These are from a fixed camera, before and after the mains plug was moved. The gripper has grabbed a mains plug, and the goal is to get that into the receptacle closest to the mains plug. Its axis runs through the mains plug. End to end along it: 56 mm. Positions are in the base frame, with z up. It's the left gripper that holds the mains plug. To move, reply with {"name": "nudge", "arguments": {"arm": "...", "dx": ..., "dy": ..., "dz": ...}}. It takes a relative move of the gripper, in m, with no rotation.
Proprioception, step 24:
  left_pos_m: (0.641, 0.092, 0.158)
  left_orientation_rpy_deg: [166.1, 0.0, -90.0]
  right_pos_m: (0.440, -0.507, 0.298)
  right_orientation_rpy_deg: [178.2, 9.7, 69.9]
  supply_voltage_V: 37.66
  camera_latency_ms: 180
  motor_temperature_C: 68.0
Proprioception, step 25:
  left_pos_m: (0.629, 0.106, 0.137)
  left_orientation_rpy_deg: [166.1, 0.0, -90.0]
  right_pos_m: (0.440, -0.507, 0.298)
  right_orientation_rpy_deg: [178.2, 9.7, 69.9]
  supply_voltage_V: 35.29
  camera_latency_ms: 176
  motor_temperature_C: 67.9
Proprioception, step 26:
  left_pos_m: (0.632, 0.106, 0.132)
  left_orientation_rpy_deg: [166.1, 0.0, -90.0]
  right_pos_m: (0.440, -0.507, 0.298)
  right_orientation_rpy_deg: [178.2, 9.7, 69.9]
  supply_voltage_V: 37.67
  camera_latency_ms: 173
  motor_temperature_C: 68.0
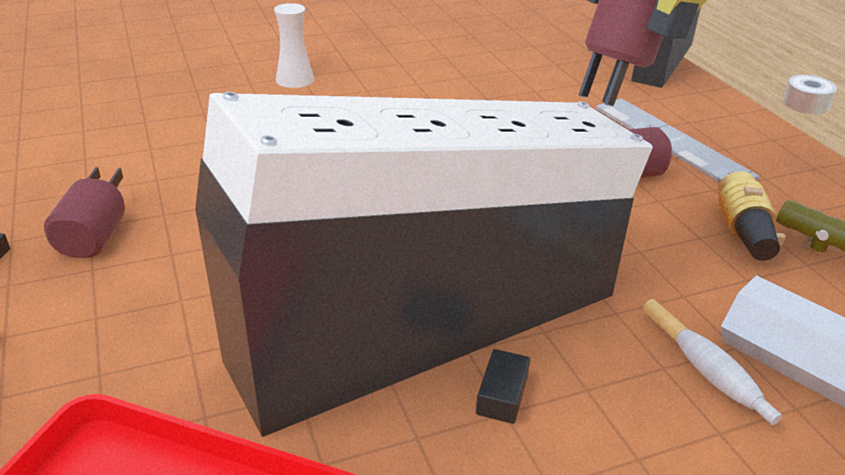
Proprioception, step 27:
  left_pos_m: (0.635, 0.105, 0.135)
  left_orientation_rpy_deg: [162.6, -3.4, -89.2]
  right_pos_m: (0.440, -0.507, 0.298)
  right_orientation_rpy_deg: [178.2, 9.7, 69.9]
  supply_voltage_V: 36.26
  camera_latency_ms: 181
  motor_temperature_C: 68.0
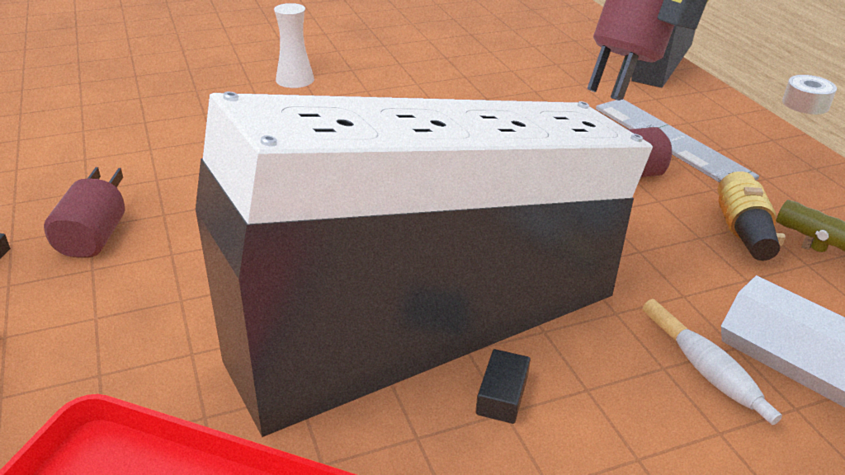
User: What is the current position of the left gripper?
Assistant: (0.635, 0.105, 0.135)
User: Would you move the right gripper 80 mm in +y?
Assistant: {"name": "nudge", "arguments": {"arm": "right", "dx": 0.000, "dy": 0.080, "dz": 0.000}}
